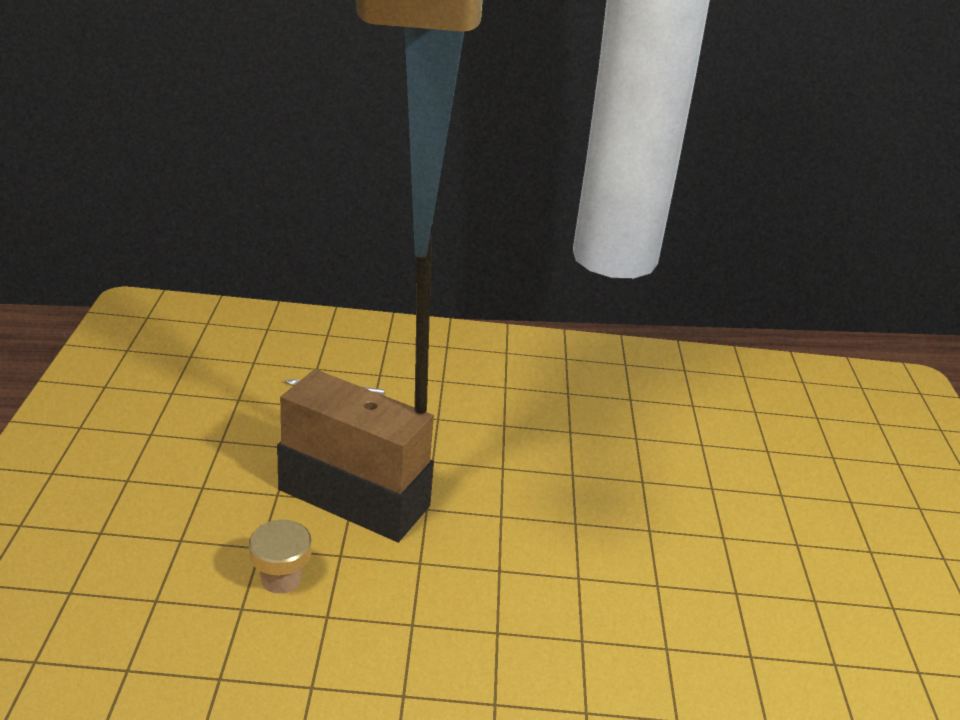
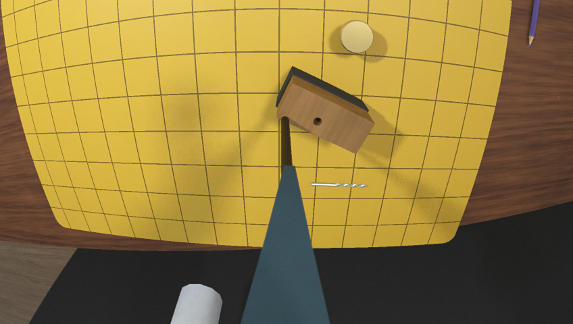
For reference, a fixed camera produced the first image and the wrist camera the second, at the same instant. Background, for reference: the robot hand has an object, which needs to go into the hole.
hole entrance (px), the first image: (370, 405)
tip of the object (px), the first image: (420, 409)
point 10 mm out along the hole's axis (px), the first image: (371, 390)
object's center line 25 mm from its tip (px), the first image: (421, 371)
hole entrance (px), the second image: (317, 121)
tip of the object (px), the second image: (284, 120)
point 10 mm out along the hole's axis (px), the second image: (318, 126)
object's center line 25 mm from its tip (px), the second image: (285, 131)
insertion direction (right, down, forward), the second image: [0.02, -0.46, 0.89]
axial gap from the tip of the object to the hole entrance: 1.5 mm
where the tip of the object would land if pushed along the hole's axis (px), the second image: (284, 119)
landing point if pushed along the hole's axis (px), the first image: (420, 412)
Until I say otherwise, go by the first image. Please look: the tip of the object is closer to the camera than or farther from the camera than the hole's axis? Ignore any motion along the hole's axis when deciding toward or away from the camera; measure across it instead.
closer
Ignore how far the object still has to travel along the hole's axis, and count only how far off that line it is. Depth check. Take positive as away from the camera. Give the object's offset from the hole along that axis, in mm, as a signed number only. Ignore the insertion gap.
-3.5
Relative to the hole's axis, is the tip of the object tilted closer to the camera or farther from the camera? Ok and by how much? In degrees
1° farther
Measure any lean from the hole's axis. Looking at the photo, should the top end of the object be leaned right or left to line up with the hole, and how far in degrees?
Right, 2°
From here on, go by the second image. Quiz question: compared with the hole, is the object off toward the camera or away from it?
Toward it
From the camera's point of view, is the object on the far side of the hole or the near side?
The near side
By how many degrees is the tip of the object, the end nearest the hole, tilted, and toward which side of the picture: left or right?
2° to the left
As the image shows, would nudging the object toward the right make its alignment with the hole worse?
No
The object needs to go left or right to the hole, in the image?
Right
